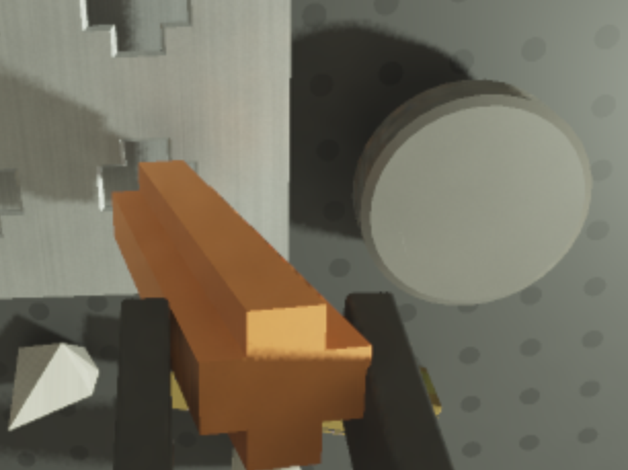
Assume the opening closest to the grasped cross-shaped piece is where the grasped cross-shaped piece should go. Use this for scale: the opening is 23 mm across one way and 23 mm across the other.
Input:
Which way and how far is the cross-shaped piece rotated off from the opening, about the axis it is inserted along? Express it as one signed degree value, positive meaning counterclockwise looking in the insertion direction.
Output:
-2.1°
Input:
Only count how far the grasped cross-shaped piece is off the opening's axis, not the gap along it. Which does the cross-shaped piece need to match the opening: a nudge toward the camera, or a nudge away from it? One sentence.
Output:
It needs a nudge away from the camera.
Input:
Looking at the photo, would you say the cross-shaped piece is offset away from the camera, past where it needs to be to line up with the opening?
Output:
No
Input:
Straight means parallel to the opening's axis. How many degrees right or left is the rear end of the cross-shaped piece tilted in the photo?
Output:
10.5° right.
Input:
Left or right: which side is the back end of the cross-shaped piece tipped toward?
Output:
Right
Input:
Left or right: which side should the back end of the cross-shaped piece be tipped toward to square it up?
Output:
Left
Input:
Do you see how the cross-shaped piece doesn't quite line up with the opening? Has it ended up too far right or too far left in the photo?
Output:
It's ended up too far right.
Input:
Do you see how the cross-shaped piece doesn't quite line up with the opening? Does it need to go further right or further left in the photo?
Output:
It needs to go further left.
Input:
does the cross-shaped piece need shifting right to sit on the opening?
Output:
no
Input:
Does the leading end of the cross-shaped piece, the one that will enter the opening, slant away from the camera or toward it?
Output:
away
